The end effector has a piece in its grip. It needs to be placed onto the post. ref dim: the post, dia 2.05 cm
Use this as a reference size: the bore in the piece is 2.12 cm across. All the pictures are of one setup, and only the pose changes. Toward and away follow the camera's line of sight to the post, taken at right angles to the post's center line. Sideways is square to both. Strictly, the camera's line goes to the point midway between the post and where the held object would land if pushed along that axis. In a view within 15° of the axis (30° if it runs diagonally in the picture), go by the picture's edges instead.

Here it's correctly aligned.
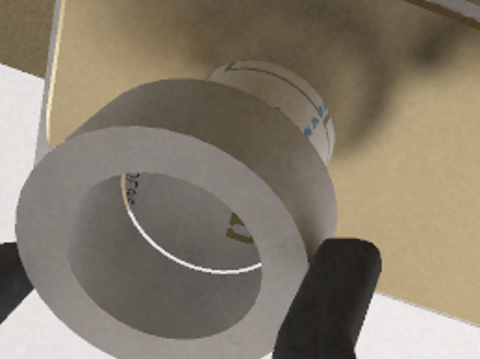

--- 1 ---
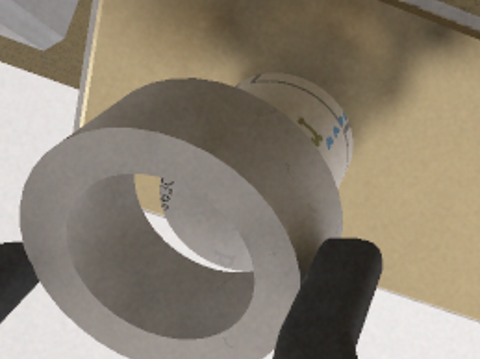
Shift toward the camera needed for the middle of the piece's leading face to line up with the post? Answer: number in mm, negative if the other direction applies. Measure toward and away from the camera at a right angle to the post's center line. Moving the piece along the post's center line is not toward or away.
-3.3

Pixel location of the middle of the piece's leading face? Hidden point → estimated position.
x=218, y=199

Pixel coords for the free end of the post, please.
x=239, y=205

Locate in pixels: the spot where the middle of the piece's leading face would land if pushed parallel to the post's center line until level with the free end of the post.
x=234, y=176

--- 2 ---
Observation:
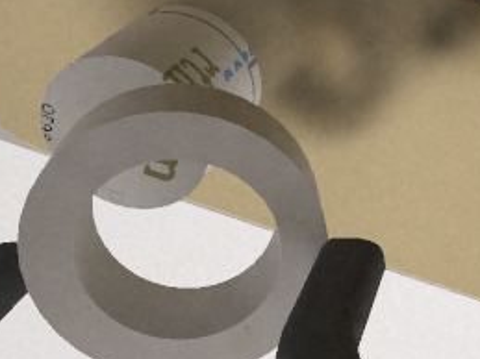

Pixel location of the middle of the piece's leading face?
x=187, y=209

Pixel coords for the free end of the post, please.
x=125, y=135

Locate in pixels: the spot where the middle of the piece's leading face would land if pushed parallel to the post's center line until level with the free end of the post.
x=202, y=190

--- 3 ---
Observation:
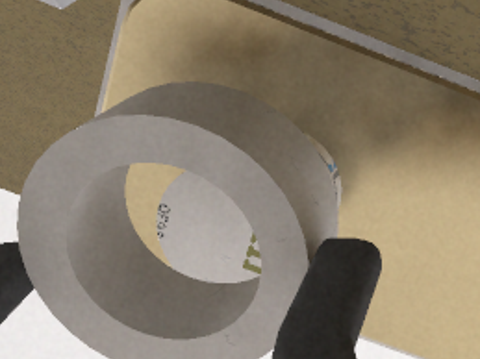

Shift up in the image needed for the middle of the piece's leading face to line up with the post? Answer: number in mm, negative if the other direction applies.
-8.1

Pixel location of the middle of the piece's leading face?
x=211, y=206

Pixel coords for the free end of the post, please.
x=230, y=233

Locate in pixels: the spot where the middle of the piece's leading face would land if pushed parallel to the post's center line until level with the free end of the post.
x=245, y=177

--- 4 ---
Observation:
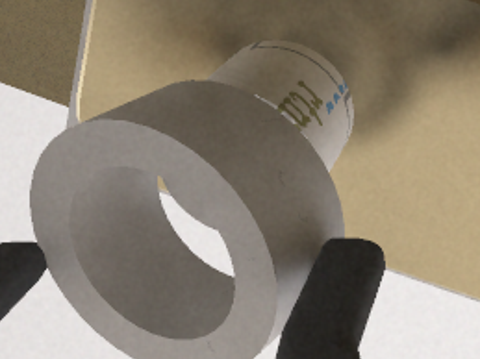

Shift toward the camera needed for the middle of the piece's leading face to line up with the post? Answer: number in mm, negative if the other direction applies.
0.8

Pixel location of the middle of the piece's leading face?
x=231, y=204

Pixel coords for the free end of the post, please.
x=237, y=166

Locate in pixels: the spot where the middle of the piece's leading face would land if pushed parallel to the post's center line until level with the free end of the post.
x=249, y=180

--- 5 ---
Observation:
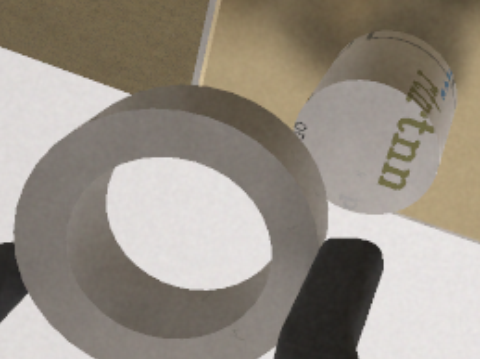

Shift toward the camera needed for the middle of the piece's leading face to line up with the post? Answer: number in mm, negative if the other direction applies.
10.4

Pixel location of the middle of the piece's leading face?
x=198, y=211

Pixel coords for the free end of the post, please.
x=366, y=149

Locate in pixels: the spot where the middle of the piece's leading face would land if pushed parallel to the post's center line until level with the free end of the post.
x=242, y=152
